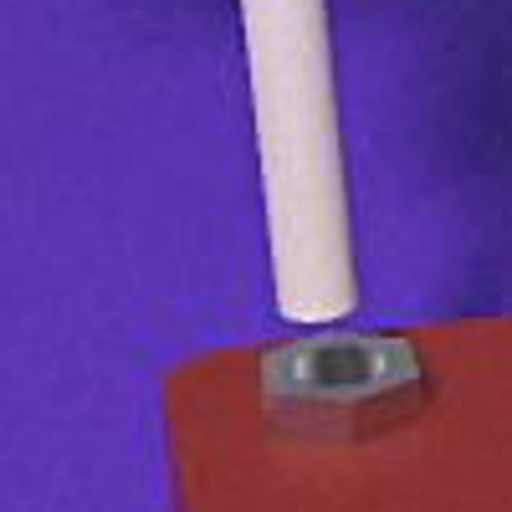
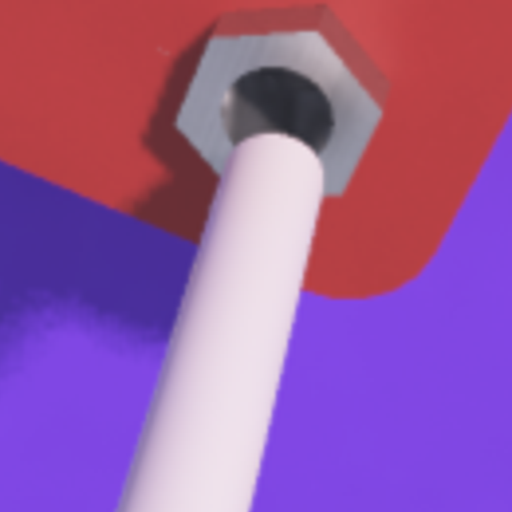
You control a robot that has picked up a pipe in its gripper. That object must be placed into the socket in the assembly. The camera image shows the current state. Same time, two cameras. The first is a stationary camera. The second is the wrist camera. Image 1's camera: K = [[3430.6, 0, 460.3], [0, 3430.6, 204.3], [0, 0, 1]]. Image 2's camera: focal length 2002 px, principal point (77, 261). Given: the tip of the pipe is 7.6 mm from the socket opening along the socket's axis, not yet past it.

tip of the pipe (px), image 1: (318, 303)
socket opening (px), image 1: (339, 365)
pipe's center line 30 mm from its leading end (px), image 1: (291, 72)
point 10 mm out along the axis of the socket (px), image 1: (334, 290)
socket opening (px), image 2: (277, 117)
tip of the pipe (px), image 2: (273, 178)
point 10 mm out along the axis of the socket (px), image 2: (257, 167)
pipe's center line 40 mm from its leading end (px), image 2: (205, 430)
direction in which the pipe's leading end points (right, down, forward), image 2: [0.22, -0.54, 0.82]
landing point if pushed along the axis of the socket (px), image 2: (287, 140)
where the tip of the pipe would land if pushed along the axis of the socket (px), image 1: (322, 361)

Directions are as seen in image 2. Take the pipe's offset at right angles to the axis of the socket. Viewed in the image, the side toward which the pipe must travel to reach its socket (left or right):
Left

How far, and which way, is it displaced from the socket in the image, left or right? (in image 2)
2 mm right

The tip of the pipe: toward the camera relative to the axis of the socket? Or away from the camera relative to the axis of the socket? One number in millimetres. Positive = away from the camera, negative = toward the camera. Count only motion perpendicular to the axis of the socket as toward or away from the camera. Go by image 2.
+2

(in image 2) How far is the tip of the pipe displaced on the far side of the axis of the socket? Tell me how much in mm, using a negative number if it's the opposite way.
+2

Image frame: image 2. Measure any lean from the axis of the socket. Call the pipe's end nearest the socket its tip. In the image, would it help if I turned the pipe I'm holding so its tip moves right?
Yes

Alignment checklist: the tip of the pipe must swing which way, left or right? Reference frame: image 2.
right
